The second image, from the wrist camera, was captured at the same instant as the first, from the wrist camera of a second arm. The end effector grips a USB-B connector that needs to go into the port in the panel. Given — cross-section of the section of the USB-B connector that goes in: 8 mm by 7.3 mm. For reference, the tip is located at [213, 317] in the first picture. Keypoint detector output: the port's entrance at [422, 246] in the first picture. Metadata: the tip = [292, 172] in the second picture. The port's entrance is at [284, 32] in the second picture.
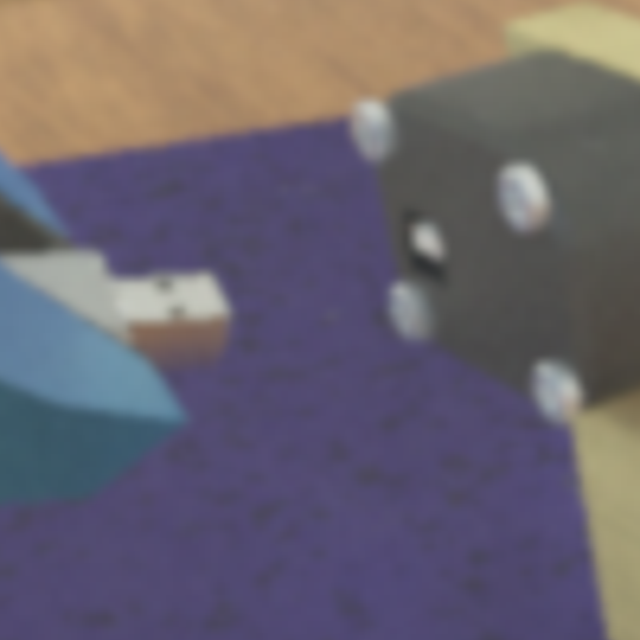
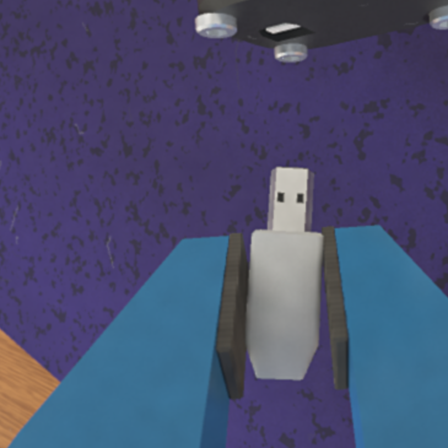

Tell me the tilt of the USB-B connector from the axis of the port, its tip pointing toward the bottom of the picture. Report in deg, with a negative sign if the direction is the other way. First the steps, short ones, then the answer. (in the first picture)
Tip at [213, 317]
10 mm back along its center line: [123, 324]
If it were straight, that would be at [126, 346]
The difference has a component of 21.4 px toward the top of the picture
At about 9.54 px/mm, that's 21.4 / 9.54 = 2.2 mm
Its rear end leans asin(2.2 / 10) = 13° that way, so its tip points toward the bottom of the picture
Final answer: 13
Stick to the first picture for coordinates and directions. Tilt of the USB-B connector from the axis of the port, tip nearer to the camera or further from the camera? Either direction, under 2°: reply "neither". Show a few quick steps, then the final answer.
If it were straight, the USB-B connector would be seen about 72° from end-on
It's seen about 67° from end-on
Its rear end leans 72 - 67 = 5° nearer to the camera, so its tip points further from the camera
Final answer: Further
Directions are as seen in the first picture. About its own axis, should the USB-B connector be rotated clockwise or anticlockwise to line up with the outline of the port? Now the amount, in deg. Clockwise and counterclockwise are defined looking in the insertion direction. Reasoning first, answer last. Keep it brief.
Across its tip, its midline runs from [200, 290] to [226, 344]
Matched to the port, that would run from [197, 307] to [229, 327]
So it's rolled about 32° clockwise
Final answer: Anticlockwise, 32°
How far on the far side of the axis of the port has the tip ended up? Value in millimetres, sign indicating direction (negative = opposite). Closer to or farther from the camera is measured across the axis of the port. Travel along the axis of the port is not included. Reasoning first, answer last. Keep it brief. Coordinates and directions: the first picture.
The first picture: tip at [213, 317], port at [422, 246]
The second picture: tip at [292, 172], port at [284, 32]
Let g be the gap along the axis, d the offset away from the first picture's camera, and s the offset downward in the first picture
s ≈ 0.2 mm
In the first picture it looks 23.9 mm out along the axis: 0.92 g + 0.39 d = 23.9
In the second picture it looks -0.2 mm across the axis (right is positive): -0.57 d + 0.82 s = -0.2
Solving: g = 25.7 mm, d = 0.6 mm
Final answer: 0.6
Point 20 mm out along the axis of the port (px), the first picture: [262, 299]
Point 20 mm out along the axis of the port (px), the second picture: [292, 141]
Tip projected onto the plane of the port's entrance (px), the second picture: [283, 33]
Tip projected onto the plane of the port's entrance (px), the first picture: [421, 248]
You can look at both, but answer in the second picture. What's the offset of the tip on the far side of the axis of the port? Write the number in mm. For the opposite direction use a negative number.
0.7
